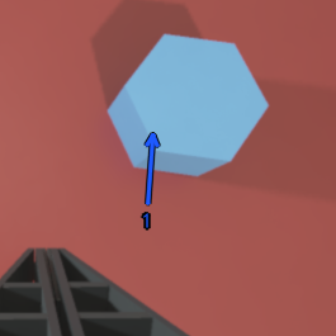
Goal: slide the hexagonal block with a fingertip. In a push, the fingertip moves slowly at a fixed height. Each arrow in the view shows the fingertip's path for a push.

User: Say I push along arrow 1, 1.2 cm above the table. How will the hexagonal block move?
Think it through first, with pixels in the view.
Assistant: The push goes from (148, 203) to (153, 134).
In the view, it goes mostly up.
The center of mass is at (181, 108). Projected to the push's height, it's at (176, 112).
The push's line passes left of the center of mass.
Pushing up, left of the center of mass, turns it clockwise.
Answer: It slides, and turns clockwise by about 15° (seen from above).
